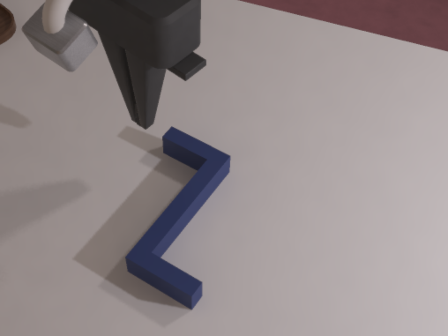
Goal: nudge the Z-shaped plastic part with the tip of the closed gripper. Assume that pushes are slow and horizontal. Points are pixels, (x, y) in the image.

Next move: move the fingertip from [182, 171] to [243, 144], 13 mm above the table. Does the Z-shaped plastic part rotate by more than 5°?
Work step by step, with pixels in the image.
In the image, it goes mostly right.
The center of mass is at [181, 211].
The push's line passes above the center of mass.
Pushing right, above the center of mass, turns it clockwise.
Answer: Yes
